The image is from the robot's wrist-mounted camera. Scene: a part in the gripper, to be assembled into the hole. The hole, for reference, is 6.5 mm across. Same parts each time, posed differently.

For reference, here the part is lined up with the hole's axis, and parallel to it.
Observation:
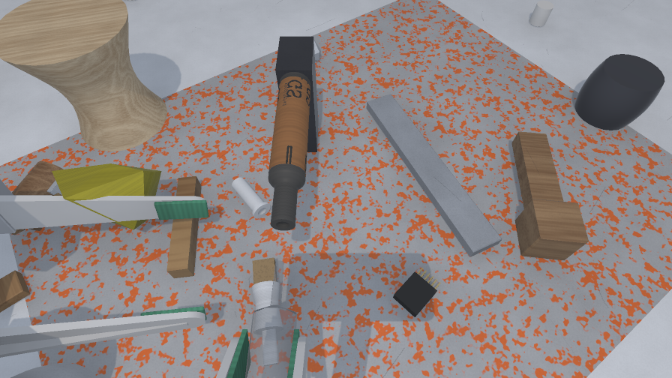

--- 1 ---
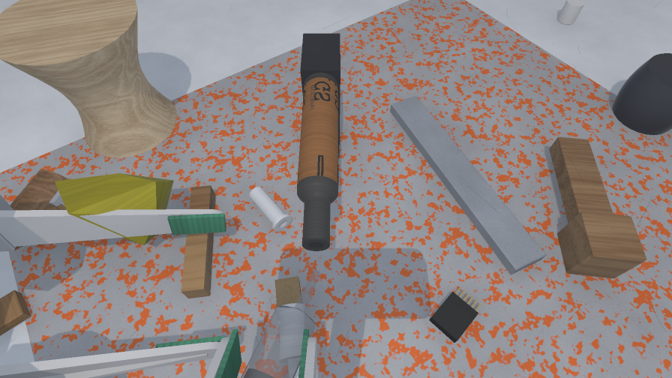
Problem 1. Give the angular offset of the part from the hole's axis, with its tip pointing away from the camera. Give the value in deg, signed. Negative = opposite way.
7
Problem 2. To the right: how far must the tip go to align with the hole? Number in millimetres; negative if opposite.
-0.8

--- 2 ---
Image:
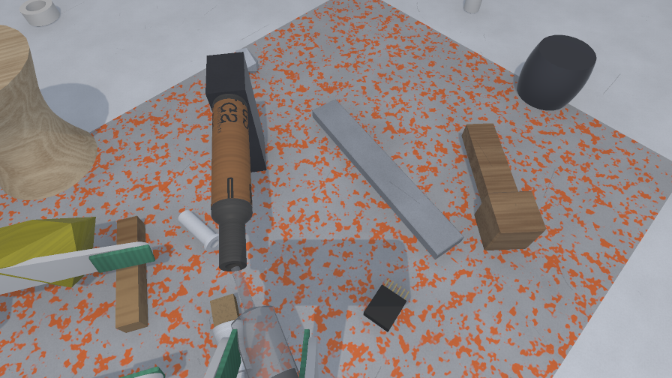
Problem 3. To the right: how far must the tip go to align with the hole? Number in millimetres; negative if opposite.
-0.9

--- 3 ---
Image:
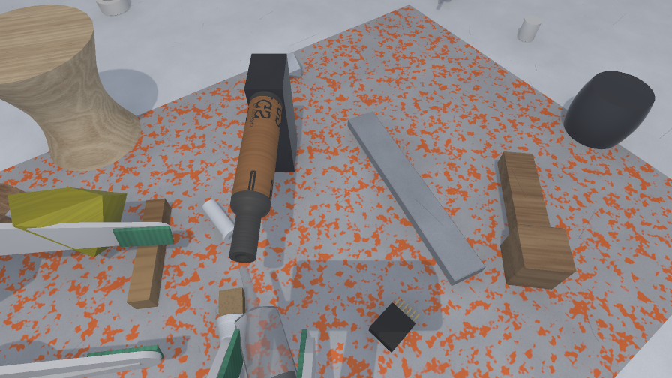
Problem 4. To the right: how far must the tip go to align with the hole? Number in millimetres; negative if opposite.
-0.8
